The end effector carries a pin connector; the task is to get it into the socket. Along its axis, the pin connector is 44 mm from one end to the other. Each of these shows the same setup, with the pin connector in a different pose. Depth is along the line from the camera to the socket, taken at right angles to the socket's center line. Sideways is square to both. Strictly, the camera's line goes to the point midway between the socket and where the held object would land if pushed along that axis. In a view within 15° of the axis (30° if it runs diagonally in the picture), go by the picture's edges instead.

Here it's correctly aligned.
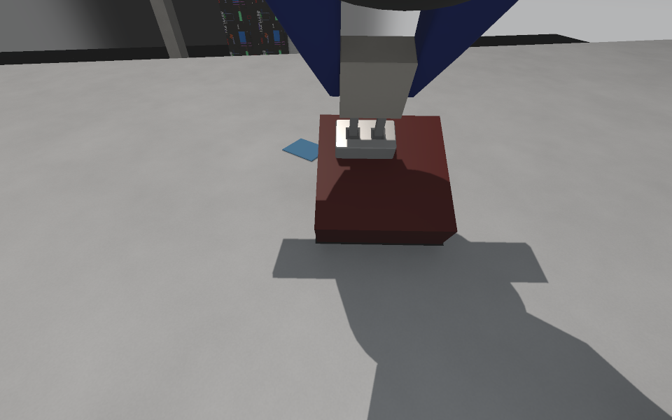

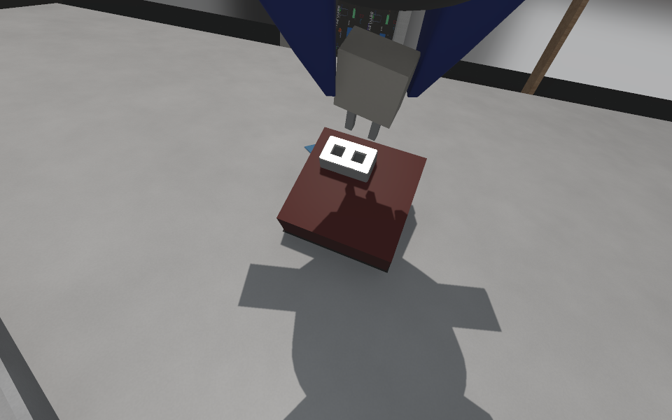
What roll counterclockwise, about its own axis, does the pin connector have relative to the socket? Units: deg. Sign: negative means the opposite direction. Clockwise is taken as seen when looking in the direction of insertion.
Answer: -3

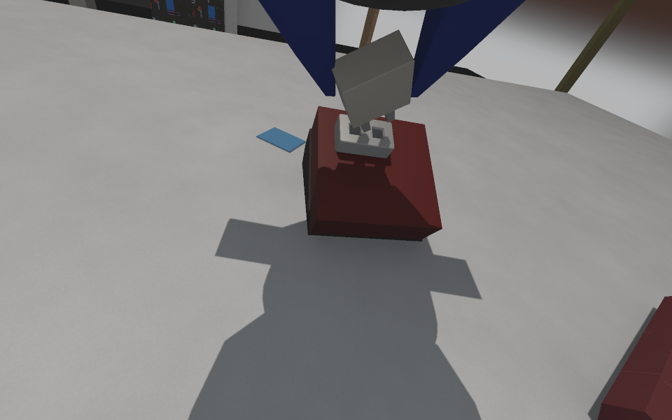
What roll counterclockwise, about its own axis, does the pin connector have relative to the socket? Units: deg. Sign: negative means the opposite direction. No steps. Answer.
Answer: 19

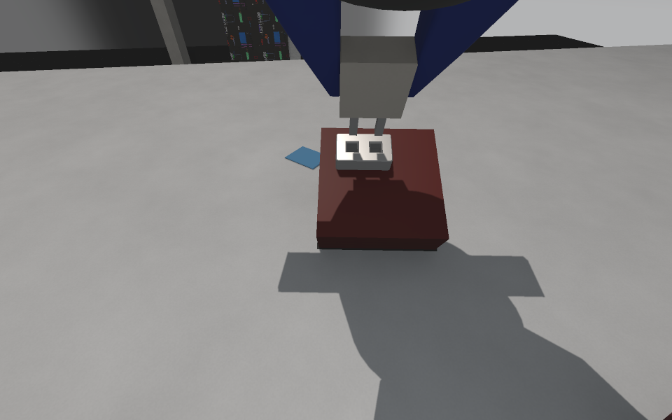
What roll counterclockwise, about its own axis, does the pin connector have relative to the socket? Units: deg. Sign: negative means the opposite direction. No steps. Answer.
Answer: 0

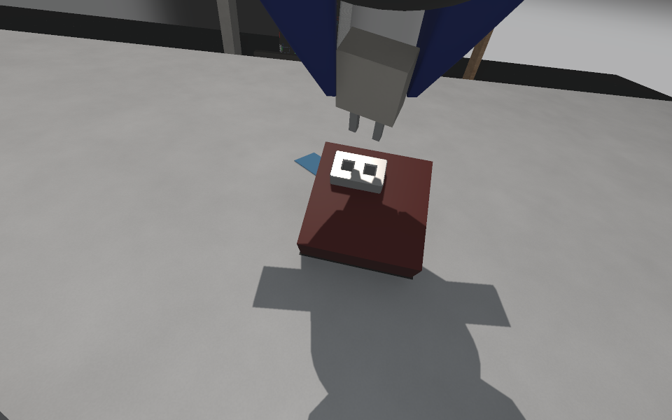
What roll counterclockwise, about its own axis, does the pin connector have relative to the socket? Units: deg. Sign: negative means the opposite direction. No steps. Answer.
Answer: -13
